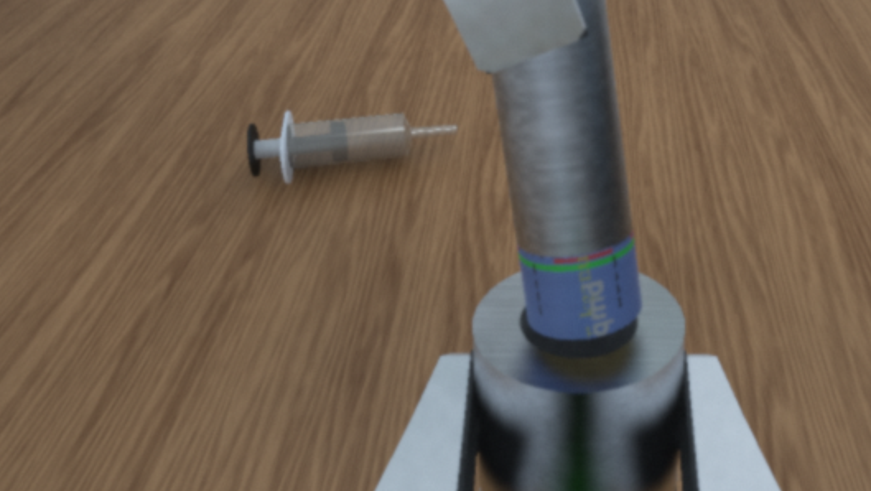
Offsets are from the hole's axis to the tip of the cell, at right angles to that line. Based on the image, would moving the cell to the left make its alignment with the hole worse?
No

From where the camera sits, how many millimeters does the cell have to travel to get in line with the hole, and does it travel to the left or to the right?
0.8 mm, to the left

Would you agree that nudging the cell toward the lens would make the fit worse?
Yes

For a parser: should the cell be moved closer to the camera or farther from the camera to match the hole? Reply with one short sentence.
It should be moved farther from the camera.

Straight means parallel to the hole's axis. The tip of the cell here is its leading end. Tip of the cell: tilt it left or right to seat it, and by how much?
Left by 7°

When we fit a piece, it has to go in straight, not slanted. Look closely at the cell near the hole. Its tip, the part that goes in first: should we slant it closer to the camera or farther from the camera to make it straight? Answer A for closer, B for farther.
B
